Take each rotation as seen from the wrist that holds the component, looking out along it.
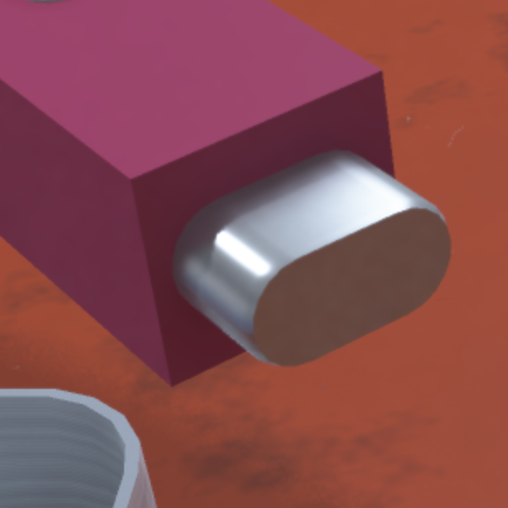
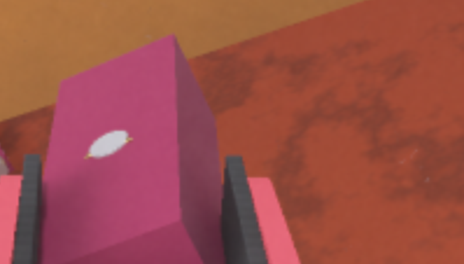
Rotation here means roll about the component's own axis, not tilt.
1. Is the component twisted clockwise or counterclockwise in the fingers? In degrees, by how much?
Counterclockwise, 26°

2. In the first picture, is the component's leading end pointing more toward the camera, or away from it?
Toward
